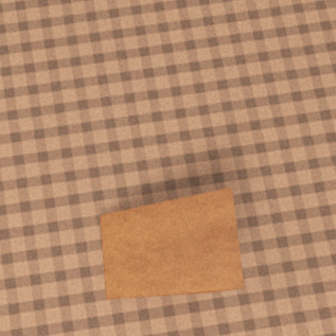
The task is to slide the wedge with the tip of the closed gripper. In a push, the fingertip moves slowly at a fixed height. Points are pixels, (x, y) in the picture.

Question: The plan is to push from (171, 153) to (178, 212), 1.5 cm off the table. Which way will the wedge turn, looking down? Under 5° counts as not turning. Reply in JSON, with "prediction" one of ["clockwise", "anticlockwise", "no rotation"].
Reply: {"prediction": "no rotation"}
